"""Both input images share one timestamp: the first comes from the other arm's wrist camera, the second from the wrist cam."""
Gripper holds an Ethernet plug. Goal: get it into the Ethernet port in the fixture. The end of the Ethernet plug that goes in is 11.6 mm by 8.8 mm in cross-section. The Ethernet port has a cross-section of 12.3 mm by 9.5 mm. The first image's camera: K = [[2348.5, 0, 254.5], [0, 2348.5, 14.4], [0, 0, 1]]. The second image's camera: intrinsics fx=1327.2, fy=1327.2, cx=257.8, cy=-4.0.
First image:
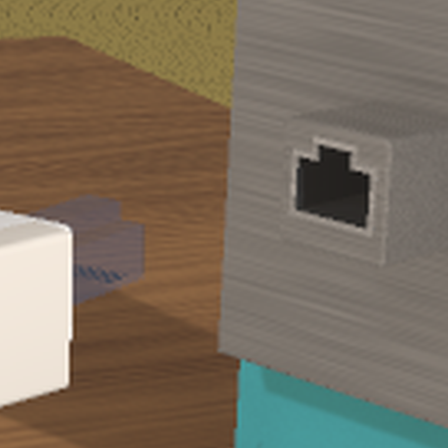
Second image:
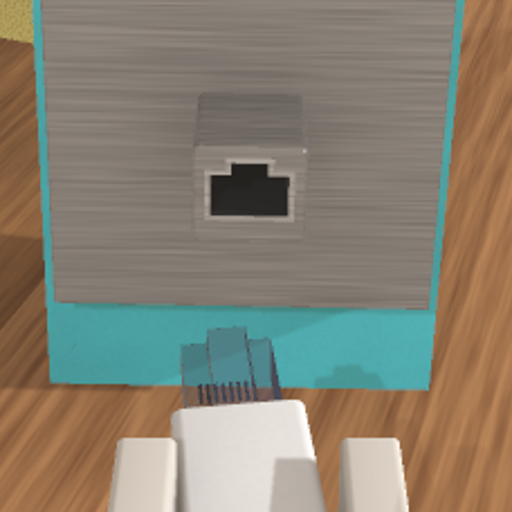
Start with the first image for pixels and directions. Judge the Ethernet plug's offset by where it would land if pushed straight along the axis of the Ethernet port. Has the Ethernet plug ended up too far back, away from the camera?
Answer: Yes
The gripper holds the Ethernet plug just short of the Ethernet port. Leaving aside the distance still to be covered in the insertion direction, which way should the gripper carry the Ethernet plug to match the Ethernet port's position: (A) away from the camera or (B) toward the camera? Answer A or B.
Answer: B
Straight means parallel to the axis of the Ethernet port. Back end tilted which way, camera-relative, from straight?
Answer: Toward the camera.
